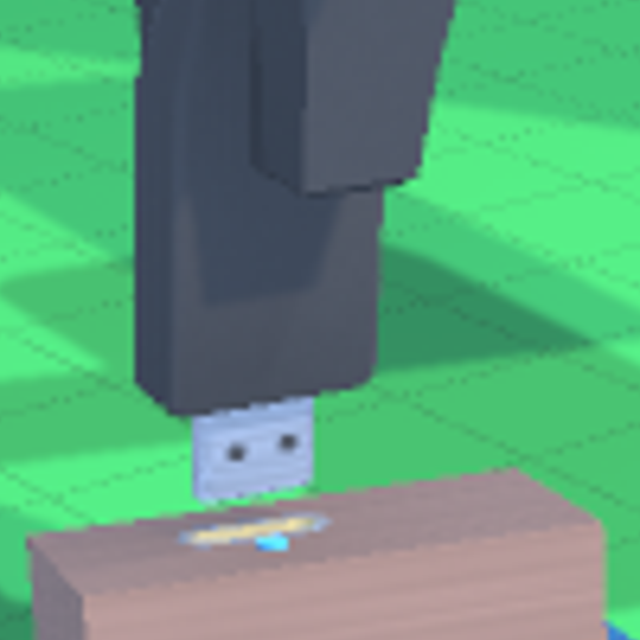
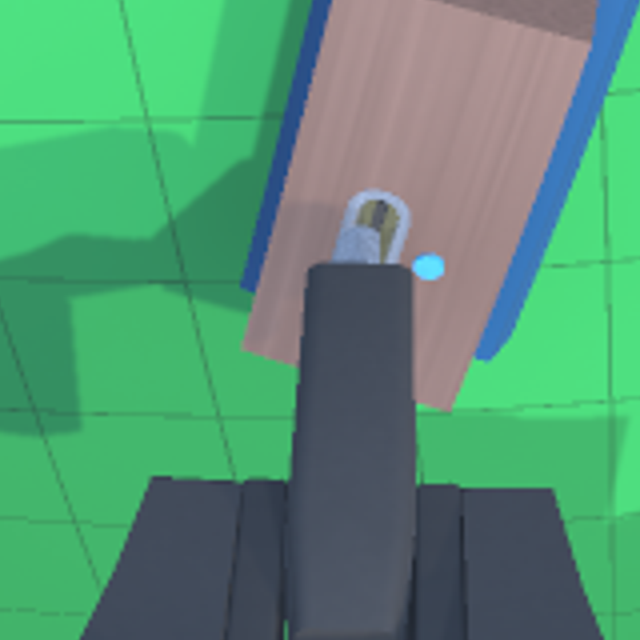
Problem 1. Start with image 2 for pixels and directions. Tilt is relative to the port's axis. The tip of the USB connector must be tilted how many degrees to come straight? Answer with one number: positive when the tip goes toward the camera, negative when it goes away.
+3°
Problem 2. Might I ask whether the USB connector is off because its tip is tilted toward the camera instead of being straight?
No
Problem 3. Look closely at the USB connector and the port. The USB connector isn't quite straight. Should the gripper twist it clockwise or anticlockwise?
clockwise
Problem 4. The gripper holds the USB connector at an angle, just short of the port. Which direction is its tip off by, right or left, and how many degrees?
Left, 11 degrees
